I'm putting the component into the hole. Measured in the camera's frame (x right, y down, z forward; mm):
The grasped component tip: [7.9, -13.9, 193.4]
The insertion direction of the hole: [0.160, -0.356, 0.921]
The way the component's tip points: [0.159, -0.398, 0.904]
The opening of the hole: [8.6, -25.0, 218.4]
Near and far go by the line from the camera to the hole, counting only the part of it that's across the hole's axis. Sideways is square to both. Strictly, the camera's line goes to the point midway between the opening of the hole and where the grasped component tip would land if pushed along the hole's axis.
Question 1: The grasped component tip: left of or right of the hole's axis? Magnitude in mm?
3.8 mm right
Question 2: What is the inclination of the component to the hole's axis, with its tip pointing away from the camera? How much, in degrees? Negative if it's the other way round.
-2
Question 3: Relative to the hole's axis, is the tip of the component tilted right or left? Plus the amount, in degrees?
1° left
